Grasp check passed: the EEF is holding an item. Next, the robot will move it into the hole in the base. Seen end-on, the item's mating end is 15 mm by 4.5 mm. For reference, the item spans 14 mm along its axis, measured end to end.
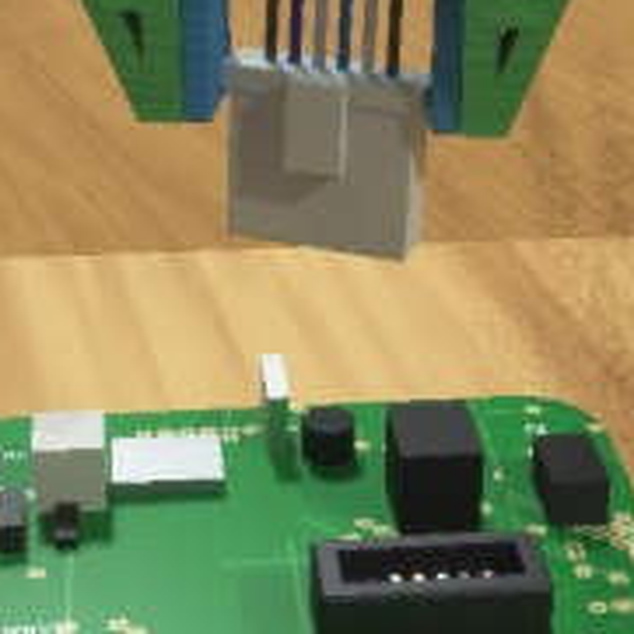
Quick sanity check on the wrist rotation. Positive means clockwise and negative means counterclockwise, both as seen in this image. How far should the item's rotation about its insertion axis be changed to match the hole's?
-25°
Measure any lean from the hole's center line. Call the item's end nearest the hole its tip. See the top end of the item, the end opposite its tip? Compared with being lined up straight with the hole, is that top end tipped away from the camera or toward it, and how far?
Away from the camera, 3 degrees.
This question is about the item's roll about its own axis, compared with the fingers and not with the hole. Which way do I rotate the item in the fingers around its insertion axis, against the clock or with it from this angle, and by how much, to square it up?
Against the clock, 13°
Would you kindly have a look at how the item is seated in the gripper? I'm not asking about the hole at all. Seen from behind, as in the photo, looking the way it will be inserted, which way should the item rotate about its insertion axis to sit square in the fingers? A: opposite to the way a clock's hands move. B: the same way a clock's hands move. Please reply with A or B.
A
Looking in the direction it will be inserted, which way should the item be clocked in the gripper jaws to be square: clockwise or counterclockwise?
Counterclockwise
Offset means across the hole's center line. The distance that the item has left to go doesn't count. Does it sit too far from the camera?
Yes.
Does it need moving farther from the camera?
No.
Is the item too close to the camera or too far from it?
Too far
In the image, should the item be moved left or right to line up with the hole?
Right
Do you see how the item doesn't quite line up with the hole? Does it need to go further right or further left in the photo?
It needs to go further right.
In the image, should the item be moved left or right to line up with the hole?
Right
